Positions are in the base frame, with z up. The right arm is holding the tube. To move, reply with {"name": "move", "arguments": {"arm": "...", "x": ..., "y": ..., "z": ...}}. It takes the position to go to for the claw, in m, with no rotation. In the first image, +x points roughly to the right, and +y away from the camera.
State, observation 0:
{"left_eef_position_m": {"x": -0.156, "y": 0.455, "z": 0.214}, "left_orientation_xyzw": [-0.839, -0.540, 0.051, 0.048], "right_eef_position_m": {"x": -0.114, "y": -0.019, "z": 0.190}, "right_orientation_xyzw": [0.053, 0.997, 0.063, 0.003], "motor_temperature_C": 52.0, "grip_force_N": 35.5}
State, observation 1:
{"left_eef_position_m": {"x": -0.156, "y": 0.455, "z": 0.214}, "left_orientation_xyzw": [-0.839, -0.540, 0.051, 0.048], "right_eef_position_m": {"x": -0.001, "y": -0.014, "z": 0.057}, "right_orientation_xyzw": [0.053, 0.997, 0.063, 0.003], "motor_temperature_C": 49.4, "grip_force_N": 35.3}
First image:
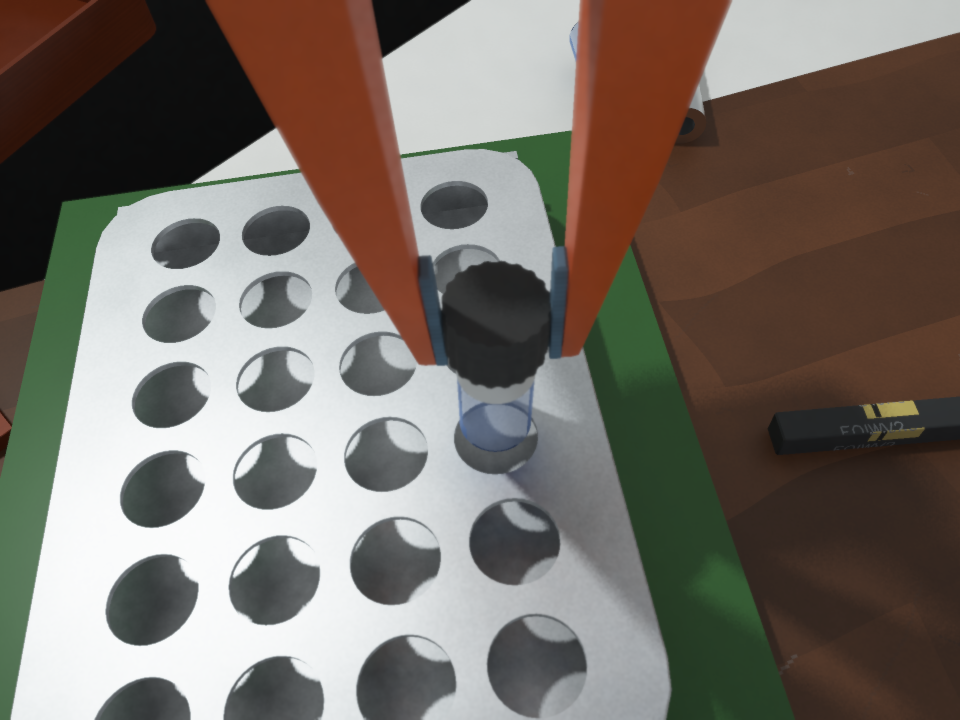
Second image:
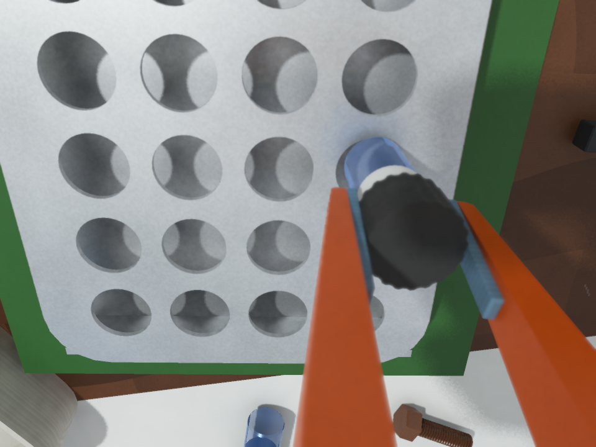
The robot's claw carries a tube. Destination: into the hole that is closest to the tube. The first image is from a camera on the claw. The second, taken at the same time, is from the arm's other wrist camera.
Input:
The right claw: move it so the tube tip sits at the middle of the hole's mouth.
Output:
{"name": "move", "arguments": {"arm": "right", "x": -0.001, "y": -0.017, "z": 0.056}}
